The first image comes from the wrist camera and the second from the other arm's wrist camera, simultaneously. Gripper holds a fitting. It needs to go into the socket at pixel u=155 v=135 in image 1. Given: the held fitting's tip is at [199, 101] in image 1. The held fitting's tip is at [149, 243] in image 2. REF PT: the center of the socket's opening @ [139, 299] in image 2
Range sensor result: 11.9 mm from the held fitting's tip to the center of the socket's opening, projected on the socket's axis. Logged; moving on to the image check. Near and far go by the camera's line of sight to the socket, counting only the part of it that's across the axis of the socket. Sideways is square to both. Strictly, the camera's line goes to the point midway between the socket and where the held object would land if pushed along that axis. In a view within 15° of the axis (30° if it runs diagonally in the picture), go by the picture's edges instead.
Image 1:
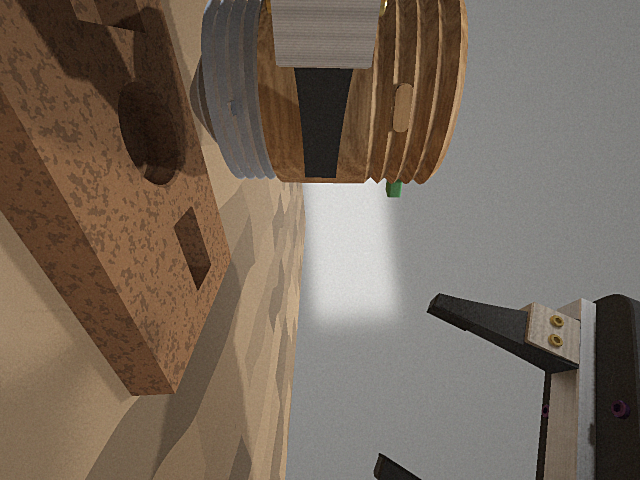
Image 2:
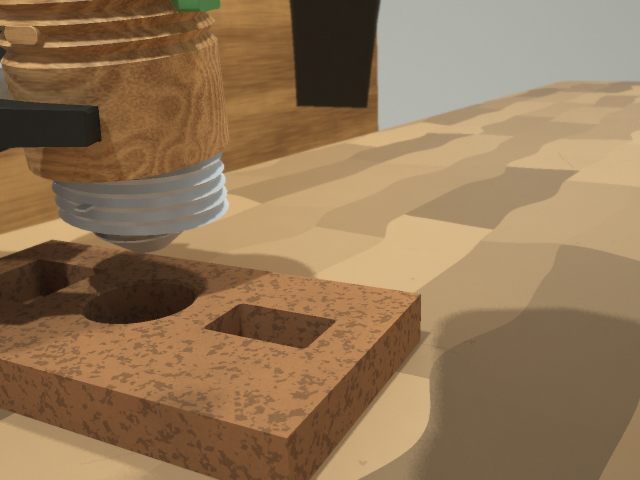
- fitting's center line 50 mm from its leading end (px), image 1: [335, 98]
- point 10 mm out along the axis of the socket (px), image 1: [184, 133]
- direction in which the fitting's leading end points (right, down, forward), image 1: [-0.99, -0.03, 0.12]
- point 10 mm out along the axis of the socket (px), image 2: [135, 268]
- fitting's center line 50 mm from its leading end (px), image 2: [120, 85]
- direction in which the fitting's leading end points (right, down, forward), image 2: [0.06, 0.90, 0.43]
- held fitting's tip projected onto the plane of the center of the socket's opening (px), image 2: [154, 278]
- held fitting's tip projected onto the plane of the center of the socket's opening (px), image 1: [167, 103]

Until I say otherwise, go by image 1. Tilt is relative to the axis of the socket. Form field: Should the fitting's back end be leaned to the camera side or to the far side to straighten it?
The back end should be leaned 7° to the far side.

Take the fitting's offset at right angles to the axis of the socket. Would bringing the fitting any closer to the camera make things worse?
No

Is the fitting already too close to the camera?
No

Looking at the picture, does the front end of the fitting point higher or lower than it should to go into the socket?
higher

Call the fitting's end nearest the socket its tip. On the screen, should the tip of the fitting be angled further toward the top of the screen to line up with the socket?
No

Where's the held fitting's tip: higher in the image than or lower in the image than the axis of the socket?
higher

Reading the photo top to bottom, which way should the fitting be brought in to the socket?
Toward the bottom

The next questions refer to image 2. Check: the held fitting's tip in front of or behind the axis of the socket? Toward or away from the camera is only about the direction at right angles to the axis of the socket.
behind
